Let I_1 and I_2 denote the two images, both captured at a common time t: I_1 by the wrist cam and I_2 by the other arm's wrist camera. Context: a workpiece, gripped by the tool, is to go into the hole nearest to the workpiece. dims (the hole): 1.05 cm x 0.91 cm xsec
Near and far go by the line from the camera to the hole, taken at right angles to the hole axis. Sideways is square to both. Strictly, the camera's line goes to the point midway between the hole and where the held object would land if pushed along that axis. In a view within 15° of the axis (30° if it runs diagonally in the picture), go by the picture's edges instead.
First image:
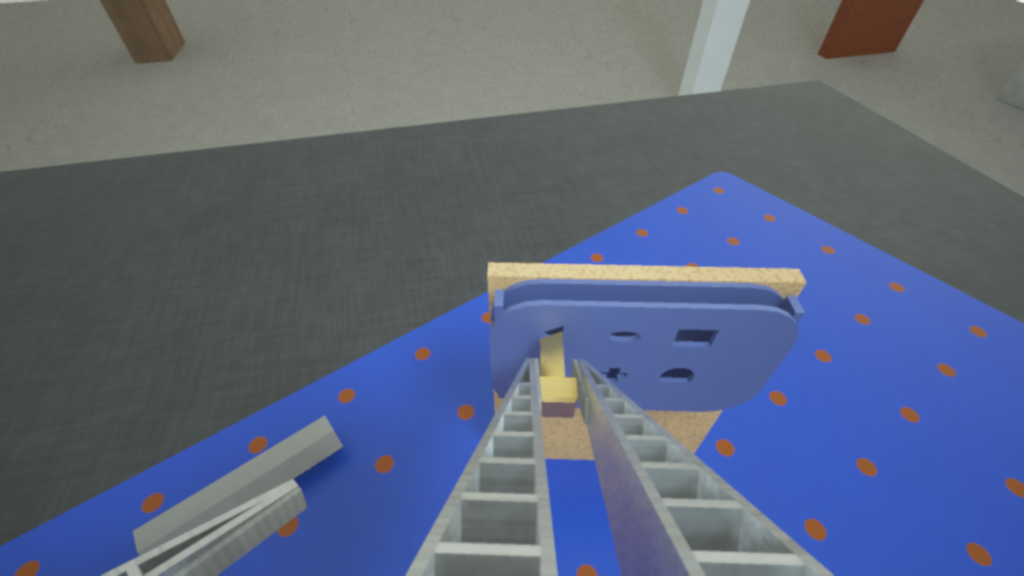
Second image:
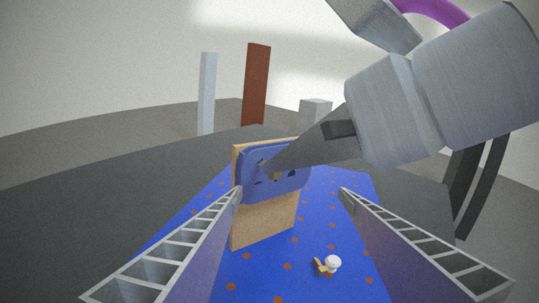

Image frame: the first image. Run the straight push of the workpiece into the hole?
Yes. It's lined up and straight, so slide it straight in.
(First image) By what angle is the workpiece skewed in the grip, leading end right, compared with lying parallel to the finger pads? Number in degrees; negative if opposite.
0
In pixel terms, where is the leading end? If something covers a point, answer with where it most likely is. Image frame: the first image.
(554, 338)
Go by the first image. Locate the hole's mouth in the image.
(553, 335)
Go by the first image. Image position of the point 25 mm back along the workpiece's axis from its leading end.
(556, 402)
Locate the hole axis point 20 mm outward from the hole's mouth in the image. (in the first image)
(556, 384)
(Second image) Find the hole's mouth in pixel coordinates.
(260, 162)
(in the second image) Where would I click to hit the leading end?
(261, 163)
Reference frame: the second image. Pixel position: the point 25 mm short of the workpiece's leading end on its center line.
(276, 173)
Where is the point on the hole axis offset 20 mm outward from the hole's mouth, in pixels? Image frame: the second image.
(272, 170)
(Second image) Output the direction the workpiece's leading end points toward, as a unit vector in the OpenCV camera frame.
[-0.60, -0.34, 0.72]
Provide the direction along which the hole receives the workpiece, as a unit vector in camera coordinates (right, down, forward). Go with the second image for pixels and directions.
[-0.60, -0.34, 0.72]
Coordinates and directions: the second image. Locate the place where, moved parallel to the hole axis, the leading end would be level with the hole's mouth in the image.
(260, 162)
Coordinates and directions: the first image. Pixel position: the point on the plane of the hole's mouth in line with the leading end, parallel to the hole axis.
(554, 334)
